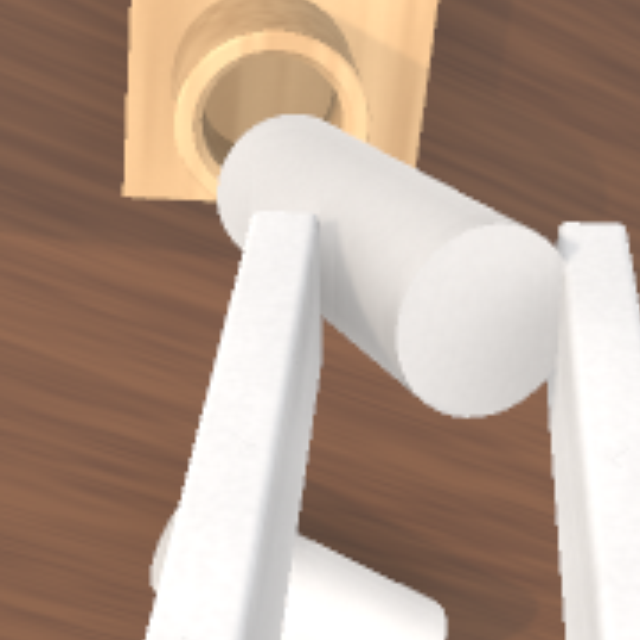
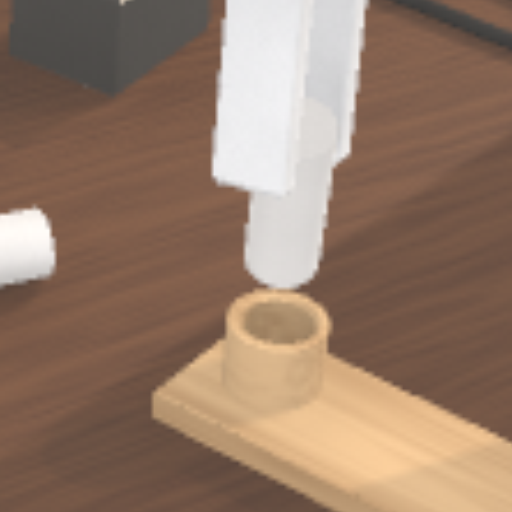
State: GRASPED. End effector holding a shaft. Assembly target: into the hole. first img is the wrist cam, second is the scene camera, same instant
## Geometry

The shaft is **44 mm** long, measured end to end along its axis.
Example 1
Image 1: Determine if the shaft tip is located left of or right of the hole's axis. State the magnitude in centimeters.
0.0 cm
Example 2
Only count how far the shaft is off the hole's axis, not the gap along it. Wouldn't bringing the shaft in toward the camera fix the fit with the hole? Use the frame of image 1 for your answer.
Yes
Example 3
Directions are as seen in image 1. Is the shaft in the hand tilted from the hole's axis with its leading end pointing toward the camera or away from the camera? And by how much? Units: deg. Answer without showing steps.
6 degrees away
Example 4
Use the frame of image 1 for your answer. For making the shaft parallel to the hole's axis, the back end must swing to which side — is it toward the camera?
no
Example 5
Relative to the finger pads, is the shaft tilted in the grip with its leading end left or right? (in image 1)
left
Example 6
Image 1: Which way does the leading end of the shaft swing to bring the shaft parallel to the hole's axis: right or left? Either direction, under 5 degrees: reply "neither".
right
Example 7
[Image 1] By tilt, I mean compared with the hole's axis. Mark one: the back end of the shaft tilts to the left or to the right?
right
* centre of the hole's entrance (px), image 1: (273, 127)
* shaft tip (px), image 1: (289, 189)
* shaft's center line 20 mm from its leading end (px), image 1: (366, 241)
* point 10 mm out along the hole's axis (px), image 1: (280, 161)
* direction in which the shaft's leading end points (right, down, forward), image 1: [-0.44, -0.28, 0.85]
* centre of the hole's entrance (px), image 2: (278, 319)
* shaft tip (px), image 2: (281, 257)
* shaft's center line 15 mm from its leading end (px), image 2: (287, 214)
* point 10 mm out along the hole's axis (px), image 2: (282, 281)
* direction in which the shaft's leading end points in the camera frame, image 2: [-0.08, 0.53, 0.84]
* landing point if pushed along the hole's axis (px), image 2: (275, 319)
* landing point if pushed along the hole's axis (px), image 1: (278, 131)
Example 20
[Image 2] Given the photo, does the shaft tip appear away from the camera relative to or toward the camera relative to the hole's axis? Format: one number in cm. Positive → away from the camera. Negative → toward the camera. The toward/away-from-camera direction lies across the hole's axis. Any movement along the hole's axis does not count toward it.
0.0
